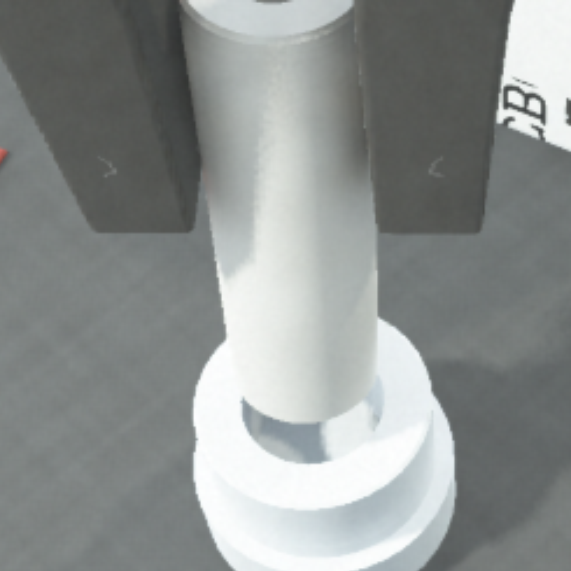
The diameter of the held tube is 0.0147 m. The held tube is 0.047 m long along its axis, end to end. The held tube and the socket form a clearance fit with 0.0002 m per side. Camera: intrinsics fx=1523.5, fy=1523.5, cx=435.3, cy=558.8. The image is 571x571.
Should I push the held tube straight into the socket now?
No. Swing the held tube's tail end 4 degrees to the left and 4 degrees nearer to the camera, pivoting on its bottom. Then push it straight in.
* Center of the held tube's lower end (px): [305, 364]
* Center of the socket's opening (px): [312, 401]
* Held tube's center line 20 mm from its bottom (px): [294, 225]
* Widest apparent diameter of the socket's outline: 144 px
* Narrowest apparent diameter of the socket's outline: 122 px
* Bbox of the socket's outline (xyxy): [240, 341, 384, 463]
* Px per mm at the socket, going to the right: 9.6
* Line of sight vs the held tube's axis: 38 degrees
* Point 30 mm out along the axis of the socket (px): [276, 220]
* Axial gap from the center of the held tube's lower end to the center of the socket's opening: 6.8 mm
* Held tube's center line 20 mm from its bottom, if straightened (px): [281, 241]
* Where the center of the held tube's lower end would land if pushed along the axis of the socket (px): [312, 399]
